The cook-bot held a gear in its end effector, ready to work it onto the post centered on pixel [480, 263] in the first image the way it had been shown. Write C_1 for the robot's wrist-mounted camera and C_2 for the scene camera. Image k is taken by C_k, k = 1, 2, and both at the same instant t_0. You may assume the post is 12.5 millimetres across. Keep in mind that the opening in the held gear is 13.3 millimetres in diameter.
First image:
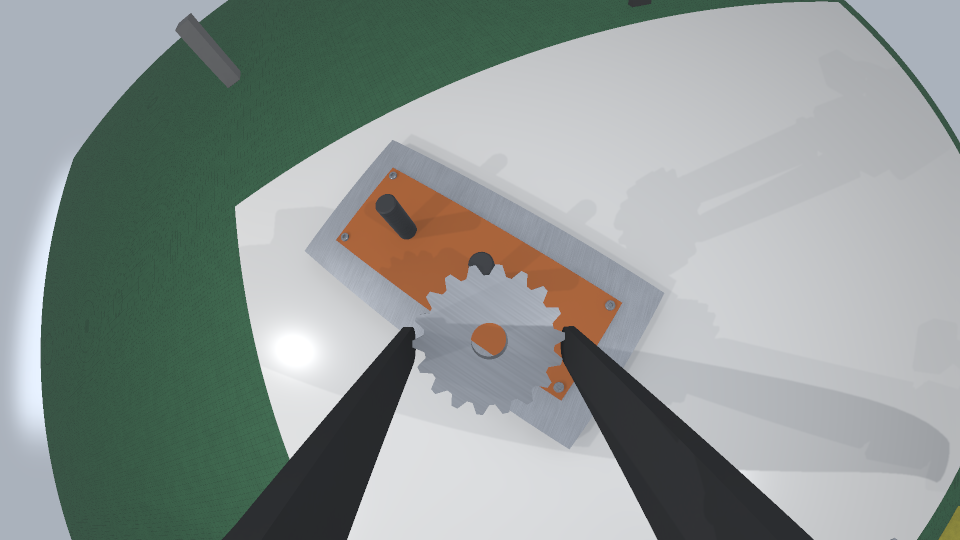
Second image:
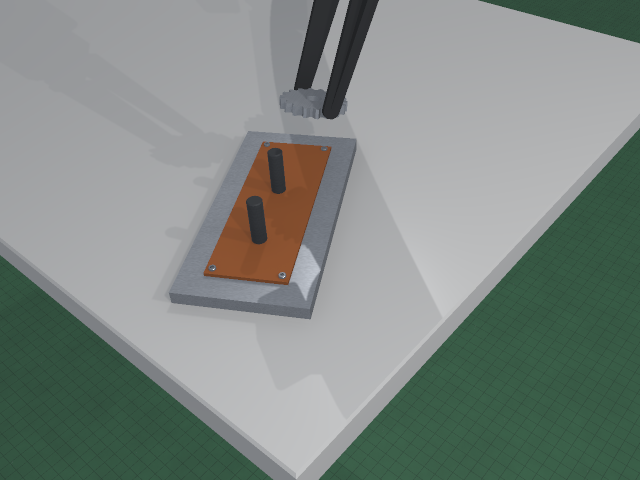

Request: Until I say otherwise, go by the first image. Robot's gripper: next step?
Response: Swing the gear's tail end 8.4 degrees to the left and 11.5 degrees toward the top of the picture, pivoting on its bottom. Shift the gear 7 mm to the left and 39 mm toward the top of the picture. Then slide it straight on.
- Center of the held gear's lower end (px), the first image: (488, 339)
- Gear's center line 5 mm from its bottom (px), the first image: (489, 340)
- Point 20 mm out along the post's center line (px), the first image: (474, 249)
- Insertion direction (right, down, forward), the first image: [0.15, 0.29, 0.94]
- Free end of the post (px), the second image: (274, 151)
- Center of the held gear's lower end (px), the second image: (313, 107)
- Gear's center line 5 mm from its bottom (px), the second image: (313, 101)
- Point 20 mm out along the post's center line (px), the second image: (272, 130)
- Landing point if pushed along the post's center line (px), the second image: (314, 135)
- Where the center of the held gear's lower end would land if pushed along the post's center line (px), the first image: (495, 345)
